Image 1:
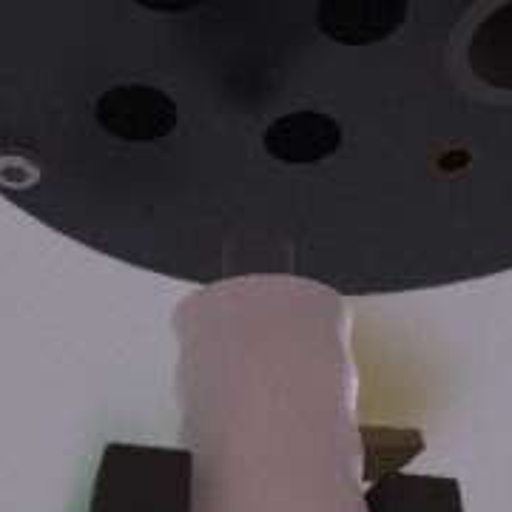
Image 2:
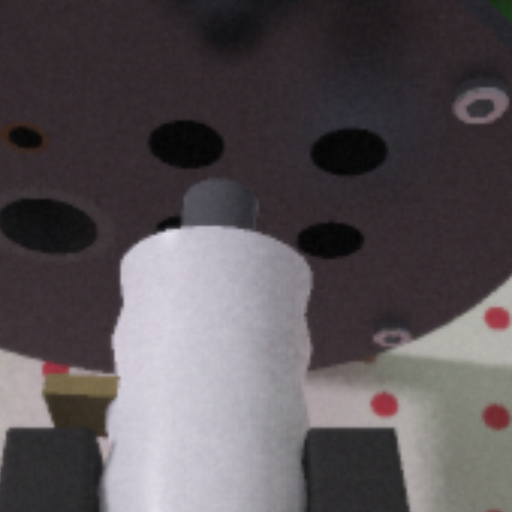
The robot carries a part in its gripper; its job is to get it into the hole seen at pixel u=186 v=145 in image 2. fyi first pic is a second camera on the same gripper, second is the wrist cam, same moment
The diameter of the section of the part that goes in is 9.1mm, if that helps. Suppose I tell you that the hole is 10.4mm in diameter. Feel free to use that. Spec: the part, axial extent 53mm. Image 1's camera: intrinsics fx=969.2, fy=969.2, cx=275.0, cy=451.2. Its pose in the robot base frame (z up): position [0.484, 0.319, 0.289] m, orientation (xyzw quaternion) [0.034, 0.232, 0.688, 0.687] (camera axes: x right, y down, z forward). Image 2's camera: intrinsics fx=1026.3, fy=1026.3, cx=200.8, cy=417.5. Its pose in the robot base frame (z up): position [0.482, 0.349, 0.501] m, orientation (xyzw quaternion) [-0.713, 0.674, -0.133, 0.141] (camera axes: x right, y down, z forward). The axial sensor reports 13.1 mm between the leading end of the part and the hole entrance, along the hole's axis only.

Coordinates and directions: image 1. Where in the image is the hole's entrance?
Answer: (302, 138)
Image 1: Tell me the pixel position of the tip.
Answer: (257, 246)
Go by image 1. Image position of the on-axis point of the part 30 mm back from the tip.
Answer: (268, 458)
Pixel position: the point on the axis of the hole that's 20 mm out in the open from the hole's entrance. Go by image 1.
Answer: (313, 268)
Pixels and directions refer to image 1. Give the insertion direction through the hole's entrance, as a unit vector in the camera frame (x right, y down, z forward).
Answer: [-0.05, -0.93, 0.37]
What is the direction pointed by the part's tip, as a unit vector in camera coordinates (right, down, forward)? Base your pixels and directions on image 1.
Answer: [-0.05, -0.93, 0.37]
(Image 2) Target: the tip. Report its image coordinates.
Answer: (220, 199)
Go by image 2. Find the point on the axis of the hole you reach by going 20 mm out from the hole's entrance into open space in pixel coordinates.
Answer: (176, 273)
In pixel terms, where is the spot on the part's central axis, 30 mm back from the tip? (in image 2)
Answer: (207, 423)
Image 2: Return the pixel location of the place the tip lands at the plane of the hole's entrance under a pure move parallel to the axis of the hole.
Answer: (225, 114)
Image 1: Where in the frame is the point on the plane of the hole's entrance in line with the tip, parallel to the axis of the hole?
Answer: (252, 165)
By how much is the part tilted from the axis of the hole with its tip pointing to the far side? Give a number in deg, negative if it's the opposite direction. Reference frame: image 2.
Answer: 0
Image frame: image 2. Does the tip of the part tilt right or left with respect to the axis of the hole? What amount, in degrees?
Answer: 0°
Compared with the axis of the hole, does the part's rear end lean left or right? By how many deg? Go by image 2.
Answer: 0°
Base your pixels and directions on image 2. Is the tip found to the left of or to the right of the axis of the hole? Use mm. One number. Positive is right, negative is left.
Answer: +4.9
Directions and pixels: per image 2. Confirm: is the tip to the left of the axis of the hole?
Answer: No
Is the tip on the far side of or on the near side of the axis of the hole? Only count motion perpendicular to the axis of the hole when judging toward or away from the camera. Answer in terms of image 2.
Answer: Near side
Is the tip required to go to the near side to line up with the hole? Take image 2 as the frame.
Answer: No
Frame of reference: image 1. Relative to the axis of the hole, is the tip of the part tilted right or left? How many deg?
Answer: 0°
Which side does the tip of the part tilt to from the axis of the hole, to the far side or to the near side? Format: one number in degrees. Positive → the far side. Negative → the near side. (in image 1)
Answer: 0
